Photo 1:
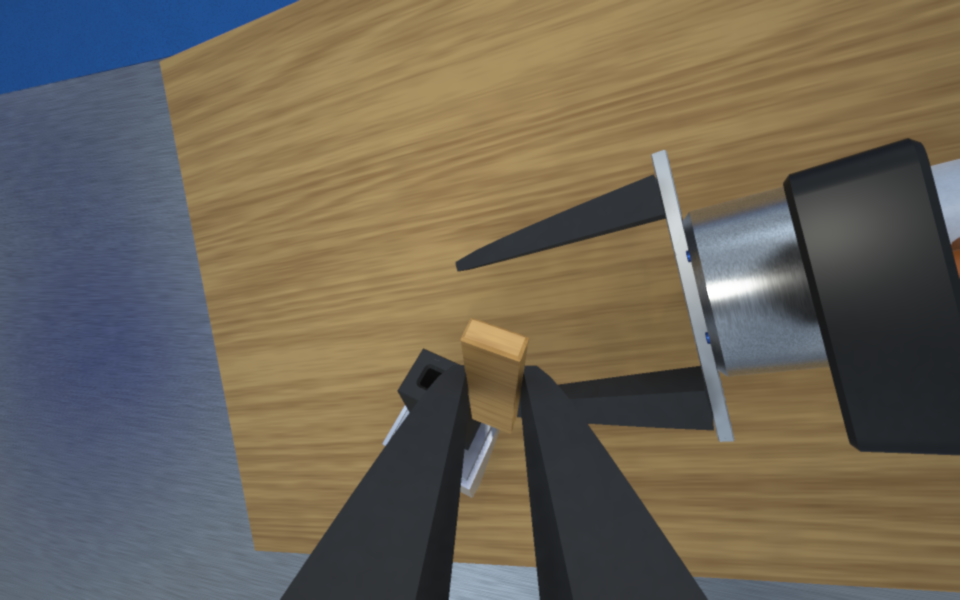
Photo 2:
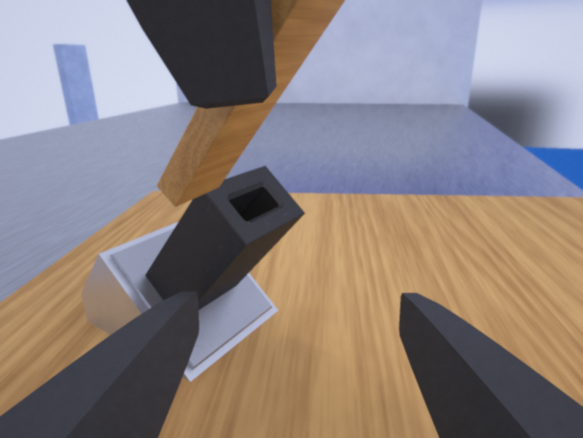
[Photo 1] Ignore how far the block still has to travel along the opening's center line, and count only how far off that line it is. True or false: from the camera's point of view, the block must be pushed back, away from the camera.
True

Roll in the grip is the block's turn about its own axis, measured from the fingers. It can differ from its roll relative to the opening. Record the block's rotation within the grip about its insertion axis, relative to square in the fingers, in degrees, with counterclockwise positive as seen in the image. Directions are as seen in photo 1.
-20.9°

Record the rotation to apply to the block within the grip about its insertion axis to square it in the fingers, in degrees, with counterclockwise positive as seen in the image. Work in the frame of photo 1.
+20.9°

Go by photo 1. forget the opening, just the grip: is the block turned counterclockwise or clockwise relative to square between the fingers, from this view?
clockwise

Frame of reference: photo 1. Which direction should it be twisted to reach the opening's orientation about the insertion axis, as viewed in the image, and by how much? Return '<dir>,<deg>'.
clockwise,3.8

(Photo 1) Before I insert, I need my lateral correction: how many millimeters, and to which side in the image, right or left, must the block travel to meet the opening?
20.4 mm, left

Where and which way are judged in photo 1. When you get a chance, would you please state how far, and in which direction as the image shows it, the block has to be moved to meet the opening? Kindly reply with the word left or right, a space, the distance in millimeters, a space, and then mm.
left 20.4 mm

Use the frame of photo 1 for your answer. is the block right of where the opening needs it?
yes
